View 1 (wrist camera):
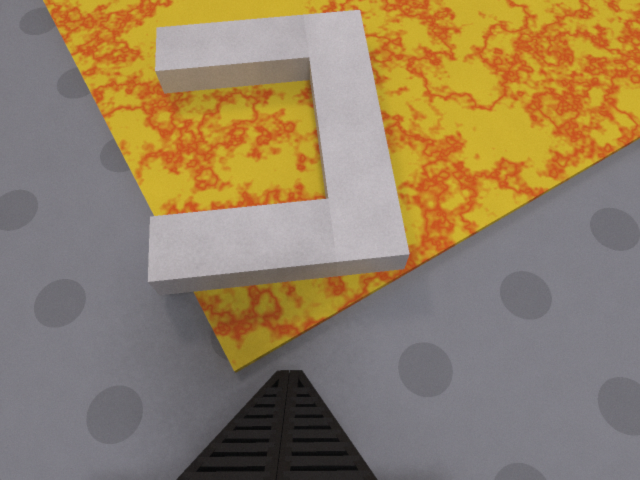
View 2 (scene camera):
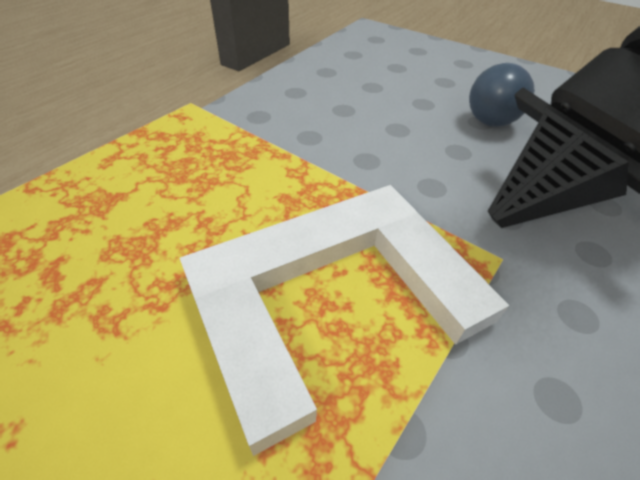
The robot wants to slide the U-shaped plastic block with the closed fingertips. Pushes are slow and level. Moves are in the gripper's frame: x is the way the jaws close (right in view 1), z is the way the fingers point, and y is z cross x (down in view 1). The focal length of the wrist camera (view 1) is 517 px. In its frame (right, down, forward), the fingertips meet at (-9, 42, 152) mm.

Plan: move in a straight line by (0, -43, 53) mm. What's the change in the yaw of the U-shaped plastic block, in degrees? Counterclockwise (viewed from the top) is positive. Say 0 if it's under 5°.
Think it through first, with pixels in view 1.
The push goes from (290, 384) to (293, 184).
In view 1, it goes mostly up.
The center of mass is at (292, 135).
The push's line passes through the center of mass.
Pushing up, through the center of mass, slides it with almost no turn.
Answer: 0

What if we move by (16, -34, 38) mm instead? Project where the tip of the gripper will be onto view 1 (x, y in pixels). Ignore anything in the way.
(342, 225)
